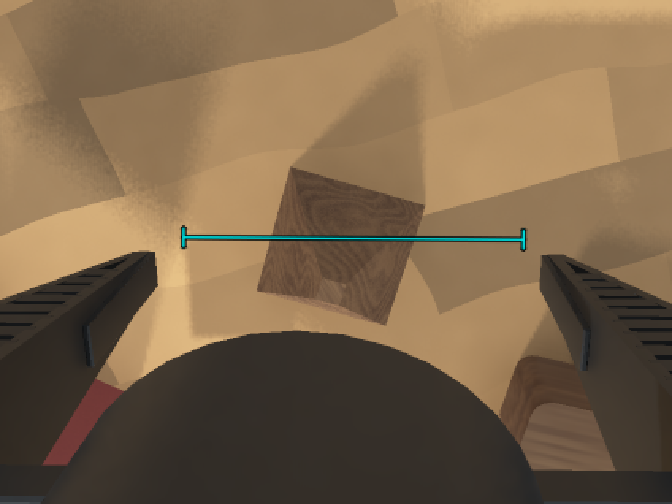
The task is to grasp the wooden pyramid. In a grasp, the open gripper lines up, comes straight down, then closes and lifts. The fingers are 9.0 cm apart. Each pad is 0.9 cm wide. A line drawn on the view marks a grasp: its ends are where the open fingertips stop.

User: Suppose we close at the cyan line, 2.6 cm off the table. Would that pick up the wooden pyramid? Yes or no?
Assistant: No
